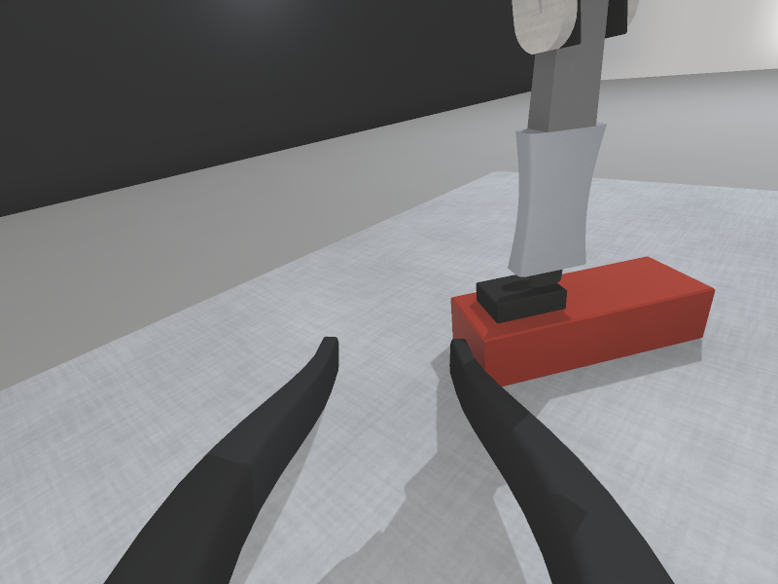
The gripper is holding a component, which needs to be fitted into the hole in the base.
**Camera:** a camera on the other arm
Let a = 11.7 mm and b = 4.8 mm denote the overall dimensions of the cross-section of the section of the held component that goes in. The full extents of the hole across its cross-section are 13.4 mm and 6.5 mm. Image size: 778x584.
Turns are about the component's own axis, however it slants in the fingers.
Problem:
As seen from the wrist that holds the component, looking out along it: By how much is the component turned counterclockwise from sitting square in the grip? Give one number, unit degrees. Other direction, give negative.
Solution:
-13
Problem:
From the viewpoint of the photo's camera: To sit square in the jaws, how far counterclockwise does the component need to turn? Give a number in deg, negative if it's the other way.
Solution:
+13
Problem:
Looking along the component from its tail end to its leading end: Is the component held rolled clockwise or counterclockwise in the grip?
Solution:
clockwise
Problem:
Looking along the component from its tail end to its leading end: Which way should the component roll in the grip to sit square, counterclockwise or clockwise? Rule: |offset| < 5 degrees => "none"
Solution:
counterclockwise
